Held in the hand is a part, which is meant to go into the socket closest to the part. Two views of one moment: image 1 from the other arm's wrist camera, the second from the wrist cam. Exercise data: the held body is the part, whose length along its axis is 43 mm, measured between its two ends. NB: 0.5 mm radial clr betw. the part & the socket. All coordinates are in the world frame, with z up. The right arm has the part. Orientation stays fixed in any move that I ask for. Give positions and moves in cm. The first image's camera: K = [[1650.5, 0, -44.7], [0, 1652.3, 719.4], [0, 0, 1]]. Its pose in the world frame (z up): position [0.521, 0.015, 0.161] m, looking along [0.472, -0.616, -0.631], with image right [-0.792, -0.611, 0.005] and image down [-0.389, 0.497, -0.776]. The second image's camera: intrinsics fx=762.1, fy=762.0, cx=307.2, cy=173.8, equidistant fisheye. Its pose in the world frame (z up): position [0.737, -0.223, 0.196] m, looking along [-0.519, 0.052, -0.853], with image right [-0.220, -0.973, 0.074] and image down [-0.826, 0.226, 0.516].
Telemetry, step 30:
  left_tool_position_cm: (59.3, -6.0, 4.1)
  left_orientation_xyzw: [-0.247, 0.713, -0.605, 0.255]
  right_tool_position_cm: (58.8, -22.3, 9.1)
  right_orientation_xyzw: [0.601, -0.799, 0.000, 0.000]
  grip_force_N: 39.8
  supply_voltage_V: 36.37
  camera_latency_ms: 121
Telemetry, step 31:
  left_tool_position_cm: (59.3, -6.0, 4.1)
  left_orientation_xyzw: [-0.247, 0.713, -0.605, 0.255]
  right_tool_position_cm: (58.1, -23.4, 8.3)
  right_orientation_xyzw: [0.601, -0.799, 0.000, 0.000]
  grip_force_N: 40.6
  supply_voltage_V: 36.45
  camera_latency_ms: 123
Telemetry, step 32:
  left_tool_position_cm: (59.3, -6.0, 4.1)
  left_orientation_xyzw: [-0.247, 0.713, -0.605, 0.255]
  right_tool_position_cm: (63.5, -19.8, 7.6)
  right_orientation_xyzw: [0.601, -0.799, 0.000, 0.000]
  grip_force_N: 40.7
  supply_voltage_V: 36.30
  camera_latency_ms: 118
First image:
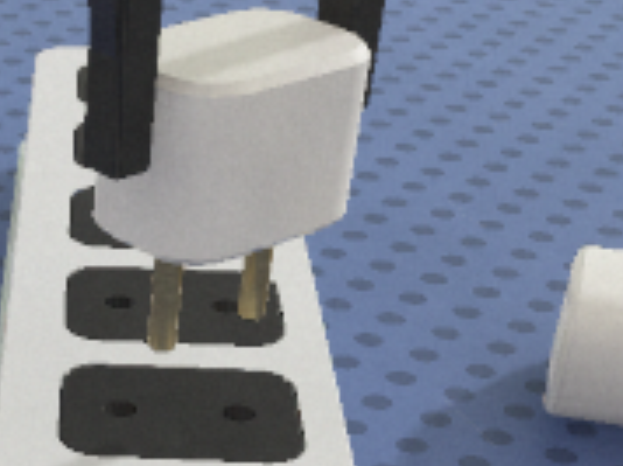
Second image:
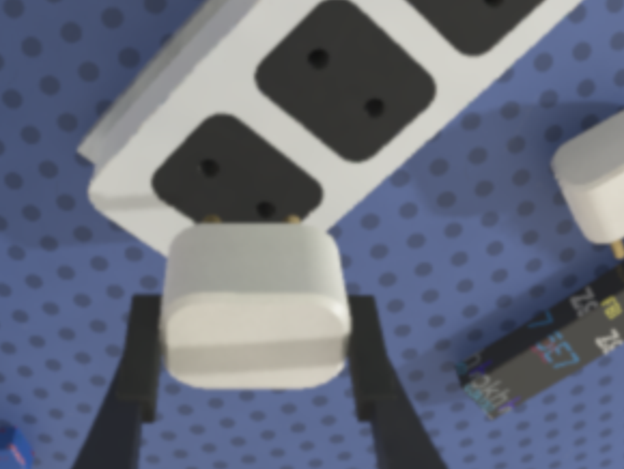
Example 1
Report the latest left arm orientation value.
[-0.247, 0.713, -0.605, 0.255]

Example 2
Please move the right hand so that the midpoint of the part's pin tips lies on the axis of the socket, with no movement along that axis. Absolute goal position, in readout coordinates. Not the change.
(63.7, -19.5, 7.6)

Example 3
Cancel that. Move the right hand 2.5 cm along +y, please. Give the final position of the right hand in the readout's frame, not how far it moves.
(63.5, -17.3, 7.6)
